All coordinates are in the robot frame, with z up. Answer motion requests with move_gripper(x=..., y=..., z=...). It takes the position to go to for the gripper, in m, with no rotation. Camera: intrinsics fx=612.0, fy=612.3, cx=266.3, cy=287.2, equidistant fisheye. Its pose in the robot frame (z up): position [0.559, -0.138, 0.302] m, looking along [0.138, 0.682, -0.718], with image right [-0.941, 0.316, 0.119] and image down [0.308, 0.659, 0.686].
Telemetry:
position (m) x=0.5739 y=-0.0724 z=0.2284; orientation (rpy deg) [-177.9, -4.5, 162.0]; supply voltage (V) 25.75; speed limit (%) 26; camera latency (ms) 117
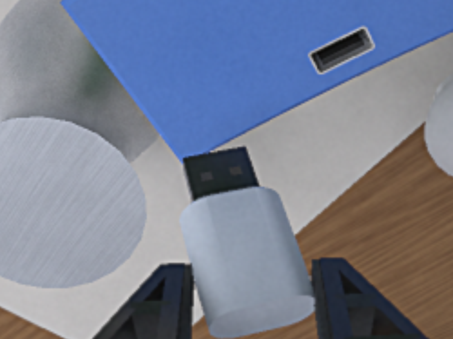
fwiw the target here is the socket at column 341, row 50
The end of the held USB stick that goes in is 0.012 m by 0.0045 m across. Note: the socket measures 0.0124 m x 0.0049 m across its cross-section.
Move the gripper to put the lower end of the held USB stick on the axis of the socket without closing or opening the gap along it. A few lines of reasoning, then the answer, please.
Now at x=0.5739 y=-0.0724 z=0.2284
Move by x=-0.0302 y=-0.0042 z=0.0000
x: 0.5739 - 0.0302 = 0.5437
y: -0.0724 - 0.0042 = -0.0766
z: 0.2284 + 0.0000 = 0.2284
Final answer: move_gripper(x=0.5437, y=-0.0766, z=0.2284)
